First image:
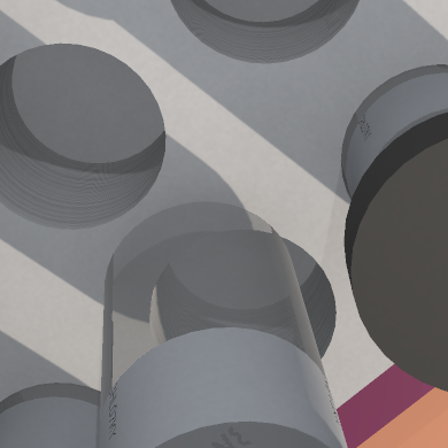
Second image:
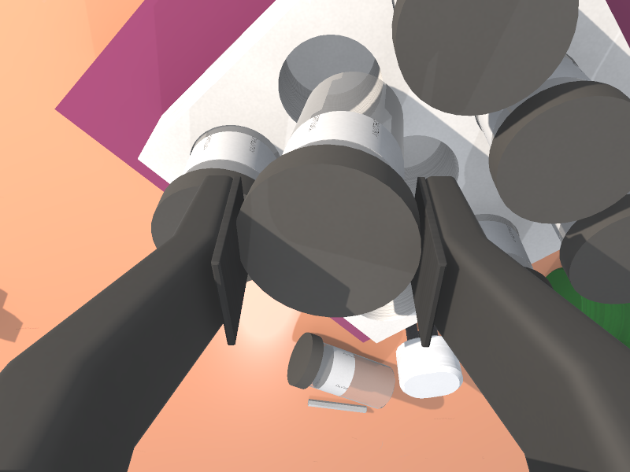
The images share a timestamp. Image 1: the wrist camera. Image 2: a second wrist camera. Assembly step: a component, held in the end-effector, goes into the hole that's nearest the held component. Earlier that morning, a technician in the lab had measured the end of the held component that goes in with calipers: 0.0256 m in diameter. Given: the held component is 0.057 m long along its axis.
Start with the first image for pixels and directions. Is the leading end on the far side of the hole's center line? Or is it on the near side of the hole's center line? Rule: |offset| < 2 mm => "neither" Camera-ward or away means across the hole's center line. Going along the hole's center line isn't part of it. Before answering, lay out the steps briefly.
The first image: leading end at (199, 281), hole at (243, 315)
The second image: leading end at (353, 120), hole at (330, 87)
Let g be the gap along the axis, d the offset away from the first image's camera, and s the offset to the right in the first image
s ≈ -6.2 mm
In the first image it looks -4.5 mm out along the axis: 0.5 g + 0.87 d + 0.04 s = -4.5
In the second image it looks 8.1 mm out along the axis: 0.4 g - 0.91 d - 0.05 s = 8.1
Solving: g = 3.6 mm, d = -7.0 mm
=> near side
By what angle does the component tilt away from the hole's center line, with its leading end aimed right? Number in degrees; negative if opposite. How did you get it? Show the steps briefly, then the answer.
Leading end at (199, 281)
30 mm back along its center line: (220, 441)
If it were straight, that would be at (187, 418)
The difference has a component of 33.9 px right
At about 9.42 px/mm, that's 33.9 / 9.42 = 3.6 mm
Its rear end leans asin(3.6 / 30) = 7° that way, so its leading end points left
=> -7
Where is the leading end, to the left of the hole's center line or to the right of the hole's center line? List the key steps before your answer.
Leading end at (199, 281), hole at (243, 315)
Gap along the axis ≈ 3.5 mm
Pushed straight in, it lands at (200, 269)
Its miss has a component of 44.2 px left
Scale that way ≈ 7.11 px/mm
Offset = 44.2 / 7.11 = 6.2 mm
=> left
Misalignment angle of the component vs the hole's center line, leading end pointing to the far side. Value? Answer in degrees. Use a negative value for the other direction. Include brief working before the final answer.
If it were straight, the component would be seen about 28° from end-on
It's seen about 34° from end-on
Its rear end leans 34 - 28 = 6° to the far side, so its leading end points to the near side
=> -6
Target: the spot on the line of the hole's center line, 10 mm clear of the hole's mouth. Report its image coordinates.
(243, 355)
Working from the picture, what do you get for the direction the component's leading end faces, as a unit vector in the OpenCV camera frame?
[-0.14, -0.33, 0.93]
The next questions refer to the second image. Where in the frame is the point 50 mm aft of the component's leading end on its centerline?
(330, 226)
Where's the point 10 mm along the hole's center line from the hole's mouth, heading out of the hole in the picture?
(330, 105)
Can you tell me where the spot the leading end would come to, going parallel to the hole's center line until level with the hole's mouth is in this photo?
(352, 114)
